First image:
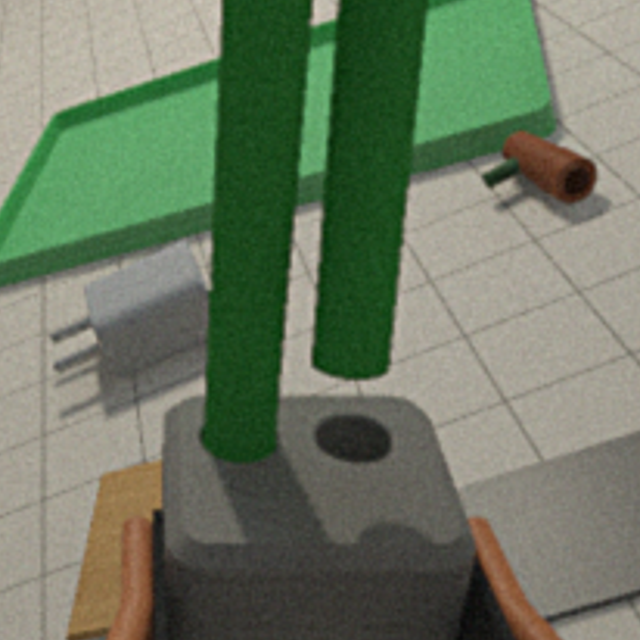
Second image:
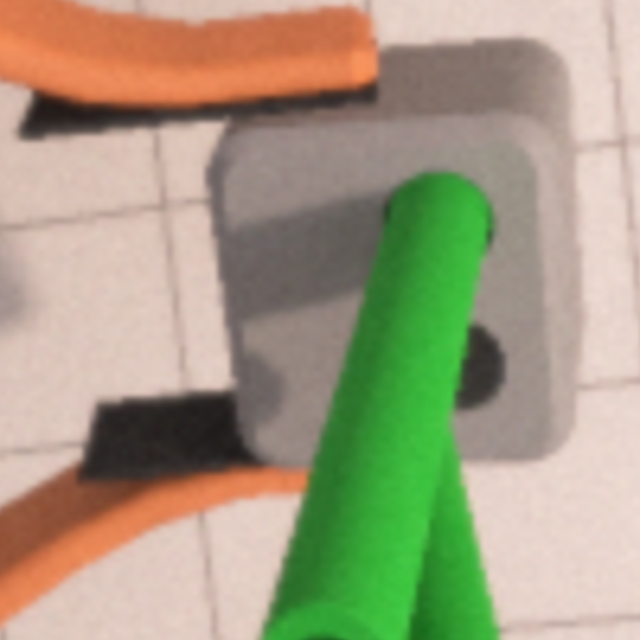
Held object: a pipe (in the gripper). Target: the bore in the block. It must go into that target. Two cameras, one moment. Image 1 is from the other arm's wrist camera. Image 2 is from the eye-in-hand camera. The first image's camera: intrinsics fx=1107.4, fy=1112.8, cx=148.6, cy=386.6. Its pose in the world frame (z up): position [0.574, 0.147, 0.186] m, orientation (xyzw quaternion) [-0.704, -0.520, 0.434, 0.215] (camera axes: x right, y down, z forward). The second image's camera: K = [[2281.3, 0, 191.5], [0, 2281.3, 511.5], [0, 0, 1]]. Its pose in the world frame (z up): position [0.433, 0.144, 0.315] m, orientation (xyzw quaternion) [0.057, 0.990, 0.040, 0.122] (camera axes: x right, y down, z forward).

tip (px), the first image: [350, 365]
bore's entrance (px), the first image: [354, 437]
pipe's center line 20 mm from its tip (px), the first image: [365, 198]
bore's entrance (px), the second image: [450, 366]
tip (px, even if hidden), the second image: [393, 405]
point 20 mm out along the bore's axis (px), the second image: [430, 461]
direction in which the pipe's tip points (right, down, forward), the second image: [0.00, -0.47, 0.88]
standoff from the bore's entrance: 13.4 mm
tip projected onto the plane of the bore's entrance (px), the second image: [409, 344]
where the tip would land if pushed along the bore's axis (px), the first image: [338, 455]
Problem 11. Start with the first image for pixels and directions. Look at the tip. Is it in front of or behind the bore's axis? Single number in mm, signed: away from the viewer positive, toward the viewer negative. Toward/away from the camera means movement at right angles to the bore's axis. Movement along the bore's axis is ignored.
-4.3
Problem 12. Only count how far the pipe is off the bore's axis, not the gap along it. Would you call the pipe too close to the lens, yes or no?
Yes
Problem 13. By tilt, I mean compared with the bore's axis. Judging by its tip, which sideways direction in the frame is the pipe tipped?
Right
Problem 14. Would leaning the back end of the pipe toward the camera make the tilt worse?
No
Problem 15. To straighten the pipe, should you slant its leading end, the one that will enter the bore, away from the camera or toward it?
away
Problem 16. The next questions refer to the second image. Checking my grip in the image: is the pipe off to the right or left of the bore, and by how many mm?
Left, 4.4 mm
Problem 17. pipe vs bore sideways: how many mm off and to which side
4.4 mm, left
